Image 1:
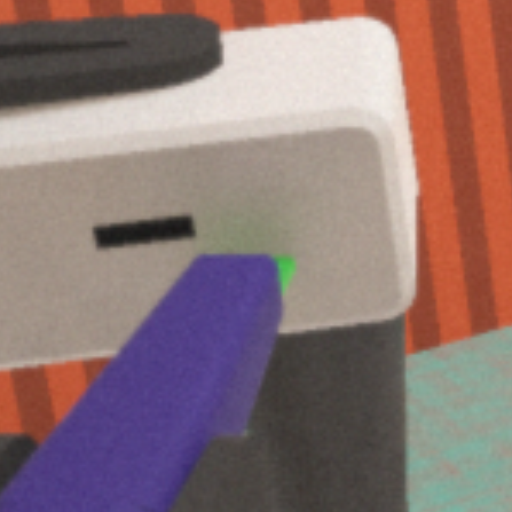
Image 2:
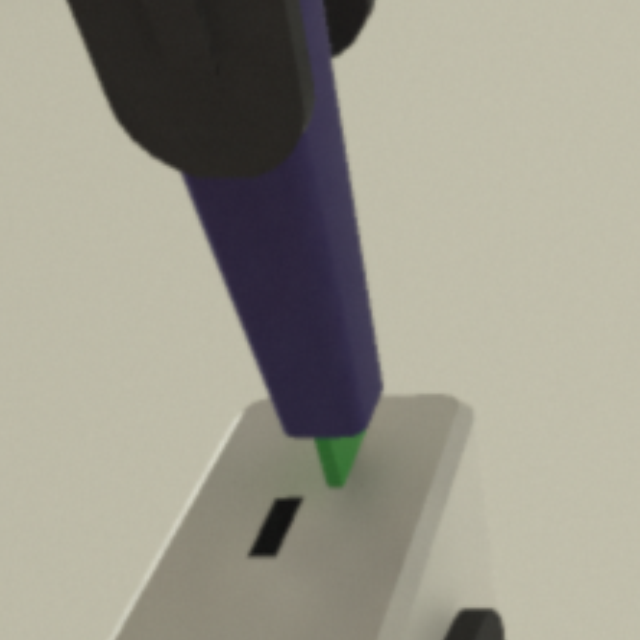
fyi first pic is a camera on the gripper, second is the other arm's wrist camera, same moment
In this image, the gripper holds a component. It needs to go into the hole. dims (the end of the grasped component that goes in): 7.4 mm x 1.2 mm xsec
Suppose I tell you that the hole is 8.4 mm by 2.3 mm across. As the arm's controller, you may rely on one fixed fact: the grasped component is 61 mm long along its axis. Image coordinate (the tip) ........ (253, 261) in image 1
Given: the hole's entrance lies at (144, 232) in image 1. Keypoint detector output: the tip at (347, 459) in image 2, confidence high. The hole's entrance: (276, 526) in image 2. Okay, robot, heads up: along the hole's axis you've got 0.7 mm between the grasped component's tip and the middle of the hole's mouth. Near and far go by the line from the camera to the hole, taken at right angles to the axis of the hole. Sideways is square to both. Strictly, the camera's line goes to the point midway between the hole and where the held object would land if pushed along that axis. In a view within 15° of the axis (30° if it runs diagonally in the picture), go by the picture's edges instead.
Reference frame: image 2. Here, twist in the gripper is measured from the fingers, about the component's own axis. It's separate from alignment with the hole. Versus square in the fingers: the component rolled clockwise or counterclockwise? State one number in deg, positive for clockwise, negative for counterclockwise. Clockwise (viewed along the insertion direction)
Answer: 0
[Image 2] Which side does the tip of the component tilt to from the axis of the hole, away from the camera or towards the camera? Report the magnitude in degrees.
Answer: 8° away
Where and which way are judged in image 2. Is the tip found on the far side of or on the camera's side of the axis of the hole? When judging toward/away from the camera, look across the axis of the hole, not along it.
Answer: far side
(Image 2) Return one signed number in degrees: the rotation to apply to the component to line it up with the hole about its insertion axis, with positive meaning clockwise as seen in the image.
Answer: -4
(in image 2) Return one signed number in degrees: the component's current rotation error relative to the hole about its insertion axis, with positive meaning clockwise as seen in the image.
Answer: 4
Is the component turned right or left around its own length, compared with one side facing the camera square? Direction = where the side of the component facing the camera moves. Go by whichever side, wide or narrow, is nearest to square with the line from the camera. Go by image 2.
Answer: left
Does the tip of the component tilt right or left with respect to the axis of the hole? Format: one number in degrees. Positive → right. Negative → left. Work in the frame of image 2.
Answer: 5
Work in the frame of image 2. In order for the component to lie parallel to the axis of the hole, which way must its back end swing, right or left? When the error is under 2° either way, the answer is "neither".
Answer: right
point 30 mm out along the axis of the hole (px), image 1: (95, 416)
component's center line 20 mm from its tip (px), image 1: (190, 375)
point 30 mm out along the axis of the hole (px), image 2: (211, 171)
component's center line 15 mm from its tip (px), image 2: (308, 313)
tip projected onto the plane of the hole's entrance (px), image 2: (349, 467)
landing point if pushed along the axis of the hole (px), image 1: (254, 257)
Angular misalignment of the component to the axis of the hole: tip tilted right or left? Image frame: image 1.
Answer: right
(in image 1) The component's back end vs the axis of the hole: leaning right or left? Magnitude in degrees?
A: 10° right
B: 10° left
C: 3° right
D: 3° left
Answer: B
